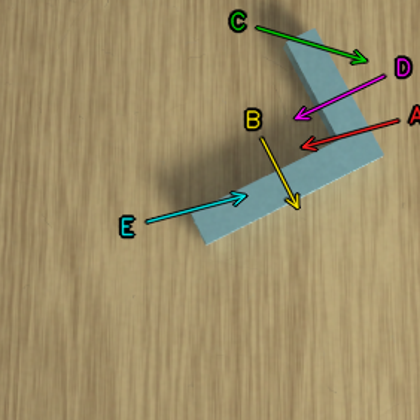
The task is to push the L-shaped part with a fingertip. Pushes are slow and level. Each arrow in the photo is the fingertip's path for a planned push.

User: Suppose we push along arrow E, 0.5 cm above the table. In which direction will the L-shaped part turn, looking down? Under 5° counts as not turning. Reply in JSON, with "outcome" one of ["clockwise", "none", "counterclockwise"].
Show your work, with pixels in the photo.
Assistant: The push goes from (147, 221) to (245, 195).
In the photo, it goes mostly right.
The center of mass is at (300, 148).
The push's line passes below the center of mass.
Pushing right, below the center of mass, turns it counterclockwise.
Answer: {"outcome": "counterclockwise"}
